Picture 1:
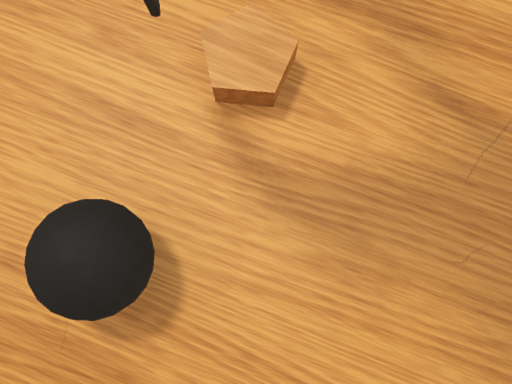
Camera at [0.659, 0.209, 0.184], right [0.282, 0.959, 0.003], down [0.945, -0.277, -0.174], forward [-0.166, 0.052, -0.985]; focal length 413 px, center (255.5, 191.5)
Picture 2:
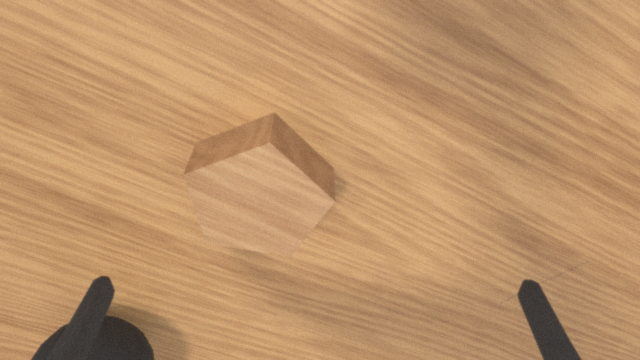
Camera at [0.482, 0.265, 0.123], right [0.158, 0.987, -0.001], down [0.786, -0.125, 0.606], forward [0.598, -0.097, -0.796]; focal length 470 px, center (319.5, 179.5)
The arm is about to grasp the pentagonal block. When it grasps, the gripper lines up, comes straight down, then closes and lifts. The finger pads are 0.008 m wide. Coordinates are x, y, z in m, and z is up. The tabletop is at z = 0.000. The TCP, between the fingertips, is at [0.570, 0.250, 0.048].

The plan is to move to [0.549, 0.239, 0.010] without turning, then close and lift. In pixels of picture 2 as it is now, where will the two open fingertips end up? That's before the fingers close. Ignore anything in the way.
[92, 134] and [439, 137]

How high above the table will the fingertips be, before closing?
0.010 m

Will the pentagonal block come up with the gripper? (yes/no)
no
